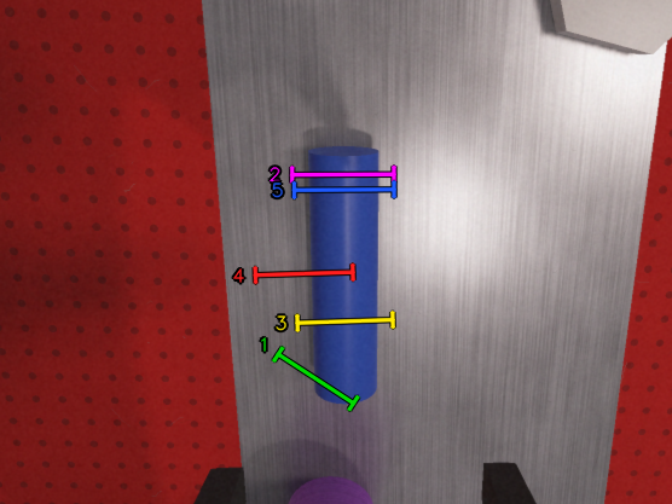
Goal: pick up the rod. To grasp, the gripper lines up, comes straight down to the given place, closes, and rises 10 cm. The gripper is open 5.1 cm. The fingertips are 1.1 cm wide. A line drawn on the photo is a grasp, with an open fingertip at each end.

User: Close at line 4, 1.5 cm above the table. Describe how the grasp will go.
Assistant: A finger hits the rod on the way in.
